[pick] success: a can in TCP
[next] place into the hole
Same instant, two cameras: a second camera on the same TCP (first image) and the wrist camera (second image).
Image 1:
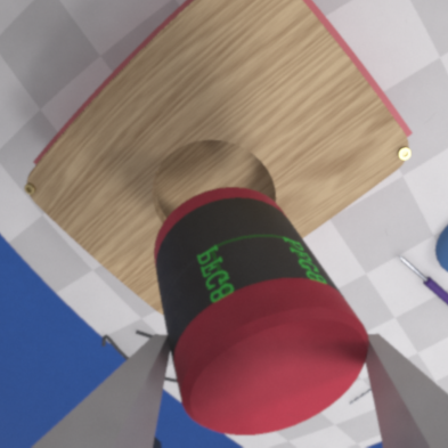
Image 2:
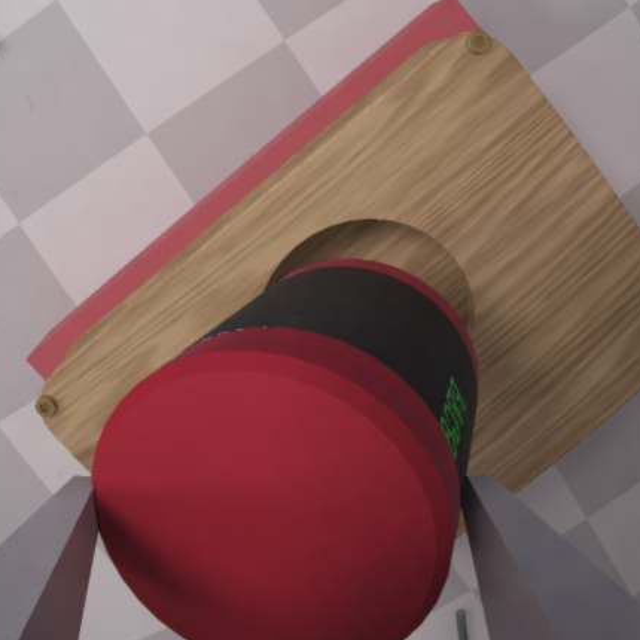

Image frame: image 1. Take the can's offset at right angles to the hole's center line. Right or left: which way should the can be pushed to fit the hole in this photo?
It should be pushed to the left.
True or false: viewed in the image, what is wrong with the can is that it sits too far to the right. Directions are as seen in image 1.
True
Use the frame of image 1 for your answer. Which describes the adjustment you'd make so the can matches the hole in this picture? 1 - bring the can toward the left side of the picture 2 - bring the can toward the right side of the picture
1
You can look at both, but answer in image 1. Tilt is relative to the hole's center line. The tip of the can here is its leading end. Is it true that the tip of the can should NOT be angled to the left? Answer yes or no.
yes
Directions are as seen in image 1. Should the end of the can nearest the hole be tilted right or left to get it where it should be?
right
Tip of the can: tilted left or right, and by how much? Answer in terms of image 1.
Left by 18°
